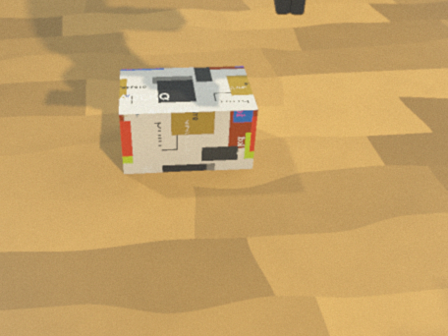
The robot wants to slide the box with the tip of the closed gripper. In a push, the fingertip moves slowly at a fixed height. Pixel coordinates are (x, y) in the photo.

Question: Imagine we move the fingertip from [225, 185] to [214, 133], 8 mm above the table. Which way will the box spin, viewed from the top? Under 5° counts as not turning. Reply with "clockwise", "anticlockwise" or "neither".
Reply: anticlockwise
